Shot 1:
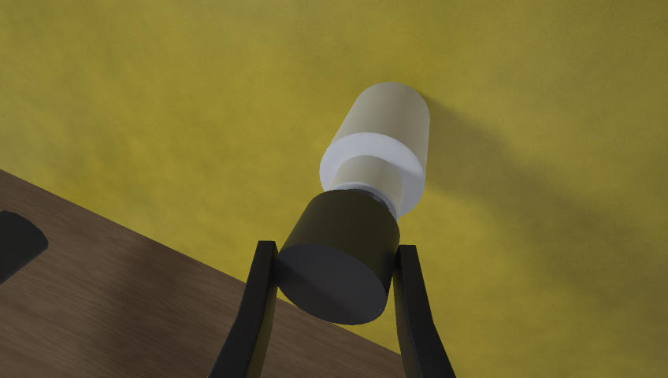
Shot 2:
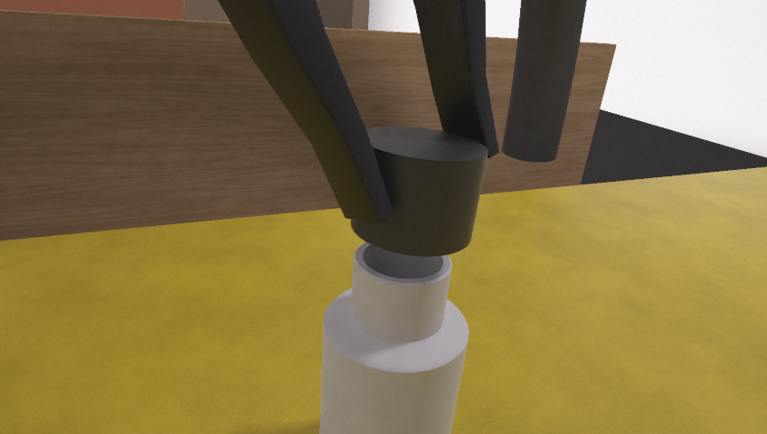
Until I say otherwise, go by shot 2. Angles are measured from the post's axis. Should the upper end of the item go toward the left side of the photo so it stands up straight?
Yes

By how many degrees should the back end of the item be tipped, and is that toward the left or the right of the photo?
2°, toward the left.

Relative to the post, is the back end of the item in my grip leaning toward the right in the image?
Yes

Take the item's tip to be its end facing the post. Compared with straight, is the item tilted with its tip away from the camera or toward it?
It's tilted with its tip toward the camera.

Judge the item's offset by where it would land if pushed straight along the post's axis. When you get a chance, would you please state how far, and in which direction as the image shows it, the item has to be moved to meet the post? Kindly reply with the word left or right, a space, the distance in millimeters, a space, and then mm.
left 1.3 mm
